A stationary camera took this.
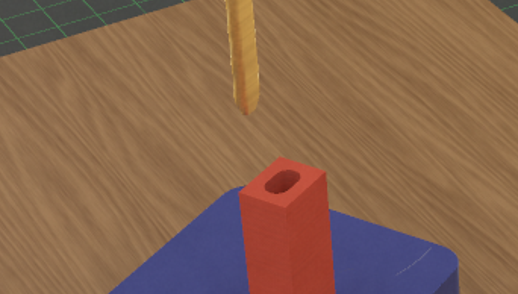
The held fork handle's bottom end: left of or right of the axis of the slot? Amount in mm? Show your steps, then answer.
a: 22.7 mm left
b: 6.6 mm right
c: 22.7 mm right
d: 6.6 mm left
Lower end at [248, 110], slot at [282, 181]
Gap along the axis ≈ 13.7 mm
Pushed straight in, it lands at [253, 156]
Its miss has a component of 26.4 px left
Scale that way ≈ 3.98 px/mm
Offset = 26.4 / 3.98 = 6.6 mm
Final answer: d
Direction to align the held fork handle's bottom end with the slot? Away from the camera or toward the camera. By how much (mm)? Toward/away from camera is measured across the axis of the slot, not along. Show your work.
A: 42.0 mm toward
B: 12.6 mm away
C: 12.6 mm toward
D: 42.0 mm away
Lower end at [248, 110], slot at [282, 181]
Gap along the axis ≈ 13.7 mm
Pushed straight in, it lands at [253, 156]
Its miss has a component of 27.9 px away from the camera
Scale that way ≈ 2.21 px/mm
Offset = 27.9 / 2.21 = 12.6 mm
Final answer: C
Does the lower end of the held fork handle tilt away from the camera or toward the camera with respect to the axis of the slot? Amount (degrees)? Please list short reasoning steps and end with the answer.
If it were straight, the held fork handle would be seen about 58° from end-on
It's seen about 57° from end-on
Its back end leans 58 - 57 = 1° toward the camera, so its lower end points away from the camera
Final answer: away, 1°
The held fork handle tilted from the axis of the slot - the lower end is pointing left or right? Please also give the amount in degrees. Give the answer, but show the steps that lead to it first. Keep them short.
Lower end at [248, 110]
20 mm back along its center line: [242, 41]
If it were straight, that would be at [241, 40]
The difference has a component of 1.0 px right
At about 4.12 px/mm, that's 1.0 / 4.12 = 0.2 mm
Its back end leans asin(0.2 / 20) = 1° that way, so its lower end points left
Final answer: left, 1°
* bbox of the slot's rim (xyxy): [264, 169, 300, 193]
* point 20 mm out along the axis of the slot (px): [276, 113]
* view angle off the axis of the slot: 56°
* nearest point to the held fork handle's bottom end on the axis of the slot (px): [278, 135]
